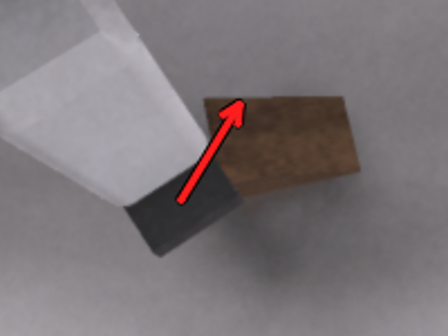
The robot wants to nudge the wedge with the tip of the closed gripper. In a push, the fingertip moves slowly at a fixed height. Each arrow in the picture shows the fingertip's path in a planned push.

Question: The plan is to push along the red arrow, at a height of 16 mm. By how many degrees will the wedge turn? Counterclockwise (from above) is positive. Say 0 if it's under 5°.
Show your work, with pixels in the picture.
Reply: The push goes from (181, 200) to (239, 104).
In the picture, it goes mostly up.
The center of mass is at (269, 144). Projected to the push's height, it's at (267, 138).
The push's line passes left of the center of mass.
Pushing up, left of the center of mass, turns it clockwise.
Answer: -22
